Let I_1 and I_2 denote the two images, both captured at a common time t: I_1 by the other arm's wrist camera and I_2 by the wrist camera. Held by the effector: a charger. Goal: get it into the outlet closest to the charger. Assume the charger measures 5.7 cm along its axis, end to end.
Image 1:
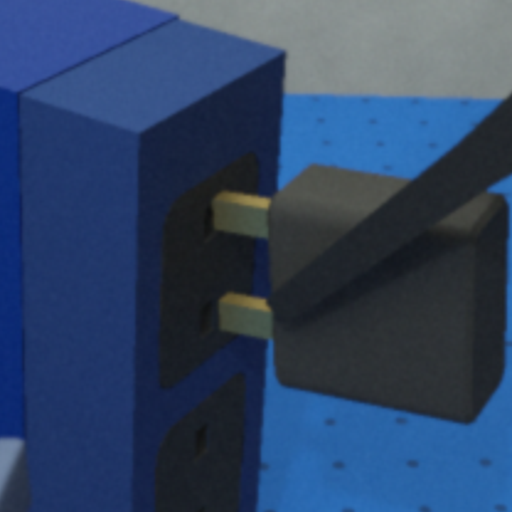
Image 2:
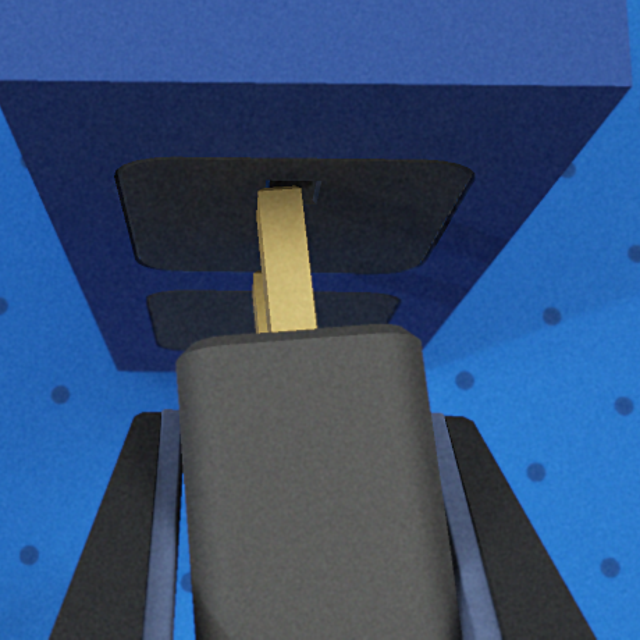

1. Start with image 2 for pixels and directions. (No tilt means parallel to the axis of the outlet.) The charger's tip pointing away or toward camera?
away

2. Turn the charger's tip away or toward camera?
toward

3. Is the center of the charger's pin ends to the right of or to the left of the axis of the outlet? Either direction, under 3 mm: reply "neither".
neither

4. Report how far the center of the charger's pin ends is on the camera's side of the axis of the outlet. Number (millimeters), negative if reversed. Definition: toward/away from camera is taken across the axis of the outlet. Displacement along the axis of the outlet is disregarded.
4

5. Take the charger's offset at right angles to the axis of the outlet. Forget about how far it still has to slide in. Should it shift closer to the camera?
No

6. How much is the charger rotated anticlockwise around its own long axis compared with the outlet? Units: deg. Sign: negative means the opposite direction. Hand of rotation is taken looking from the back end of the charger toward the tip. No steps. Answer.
0

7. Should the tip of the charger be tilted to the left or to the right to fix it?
The tip should be tilted to the right.

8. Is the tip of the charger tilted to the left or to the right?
The tip is tilted to the left.
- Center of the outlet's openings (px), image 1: [210, 270]
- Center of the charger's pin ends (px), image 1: [219, 260]
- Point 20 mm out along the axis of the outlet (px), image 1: [296, 301]
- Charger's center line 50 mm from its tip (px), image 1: [458, 305]
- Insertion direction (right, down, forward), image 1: [-0.89, -0.29, 0.34]
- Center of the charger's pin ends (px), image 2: [273, 241]
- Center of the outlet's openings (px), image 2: [286, 224]
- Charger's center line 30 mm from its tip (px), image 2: [303, 533]
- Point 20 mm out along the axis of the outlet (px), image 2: [286, 411]
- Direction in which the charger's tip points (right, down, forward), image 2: [-0.08, -0.93, 0.35]
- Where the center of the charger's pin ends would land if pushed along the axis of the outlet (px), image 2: [273, 213]
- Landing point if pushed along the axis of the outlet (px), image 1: [206, 256]

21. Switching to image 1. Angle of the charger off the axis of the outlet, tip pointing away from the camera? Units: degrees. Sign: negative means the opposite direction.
-1

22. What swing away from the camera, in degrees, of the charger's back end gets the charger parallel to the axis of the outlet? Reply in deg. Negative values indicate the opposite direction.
-1
